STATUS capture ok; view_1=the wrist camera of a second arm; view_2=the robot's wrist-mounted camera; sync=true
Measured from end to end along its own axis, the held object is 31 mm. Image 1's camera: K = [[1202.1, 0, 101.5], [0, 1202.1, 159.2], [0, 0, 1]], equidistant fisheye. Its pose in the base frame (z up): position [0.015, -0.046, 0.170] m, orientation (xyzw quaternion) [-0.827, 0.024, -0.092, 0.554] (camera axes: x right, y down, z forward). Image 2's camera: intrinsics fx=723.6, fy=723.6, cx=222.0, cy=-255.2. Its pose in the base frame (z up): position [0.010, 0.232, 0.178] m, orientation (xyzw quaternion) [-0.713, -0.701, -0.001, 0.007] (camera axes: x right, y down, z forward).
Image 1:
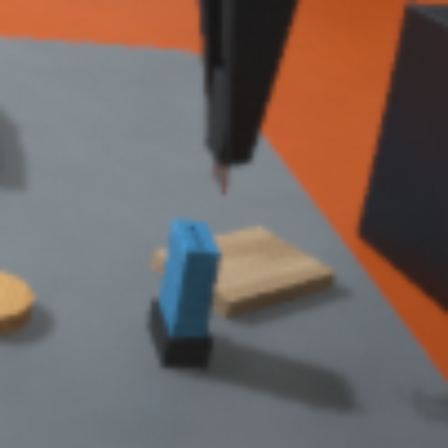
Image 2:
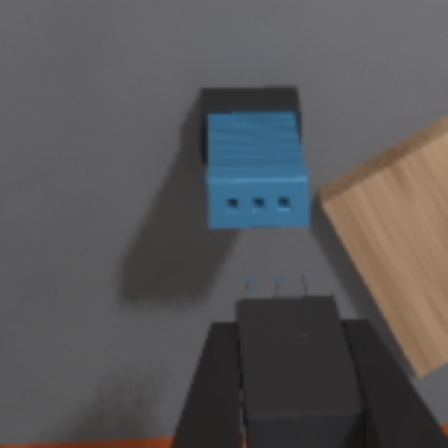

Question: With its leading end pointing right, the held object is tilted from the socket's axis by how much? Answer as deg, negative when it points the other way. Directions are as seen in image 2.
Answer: -2
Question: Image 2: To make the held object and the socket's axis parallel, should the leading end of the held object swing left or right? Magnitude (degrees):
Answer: right, 2 degrees
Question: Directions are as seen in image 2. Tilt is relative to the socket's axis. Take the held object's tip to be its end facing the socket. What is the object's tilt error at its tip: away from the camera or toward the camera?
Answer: The tip is off by 2° away from the camera.
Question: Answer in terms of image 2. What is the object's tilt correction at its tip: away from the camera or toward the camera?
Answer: The tip needs 2° toward the camera.
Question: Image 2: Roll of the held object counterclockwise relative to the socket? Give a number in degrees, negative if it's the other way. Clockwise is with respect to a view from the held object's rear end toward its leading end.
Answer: 0
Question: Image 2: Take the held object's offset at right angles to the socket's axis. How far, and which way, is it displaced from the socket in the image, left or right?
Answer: 2 mm right
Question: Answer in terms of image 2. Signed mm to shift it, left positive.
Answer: 2 mm
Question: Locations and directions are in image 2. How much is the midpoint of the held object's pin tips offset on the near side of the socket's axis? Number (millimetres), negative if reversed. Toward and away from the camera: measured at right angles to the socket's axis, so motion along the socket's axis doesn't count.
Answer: -5
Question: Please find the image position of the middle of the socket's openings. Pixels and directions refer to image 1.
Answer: x=196, y=235
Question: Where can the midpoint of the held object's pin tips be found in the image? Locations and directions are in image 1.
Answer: x=218, y=186
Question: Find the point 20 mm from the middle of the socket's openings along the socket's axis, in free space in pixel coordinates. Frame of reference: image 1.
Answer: x=208, y=167
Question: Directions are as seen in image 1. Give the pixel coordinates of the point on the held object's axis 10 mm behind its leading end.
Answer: x=222, y=151
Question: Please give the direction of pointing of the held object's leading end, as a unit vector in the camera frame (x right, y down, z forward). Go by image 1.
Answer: [-0.09, 0.93, 0.34]
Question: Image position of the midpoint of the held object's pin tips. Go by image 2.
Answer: x=278, y=278
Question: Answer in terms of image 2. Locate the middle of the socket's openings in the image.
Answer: x=257, y=204
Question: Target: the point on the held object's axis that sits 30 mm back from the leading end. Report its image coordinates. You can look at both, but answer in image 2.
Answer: x=305, y=431
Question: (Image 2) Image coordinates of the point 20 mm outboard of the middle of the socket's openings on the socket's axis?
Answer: x=265, y=279
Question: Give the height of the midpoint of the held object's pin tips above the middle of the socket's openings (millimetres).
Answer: 14 mm
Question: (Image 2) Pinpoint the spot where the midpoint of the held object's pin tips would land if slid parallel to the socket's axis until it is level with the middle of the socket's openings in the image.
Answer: x=272, y=227
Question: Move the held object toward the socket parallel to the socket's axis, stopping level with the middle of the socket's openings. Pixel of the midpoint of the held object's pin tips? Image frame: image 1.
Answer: x=210, y=231
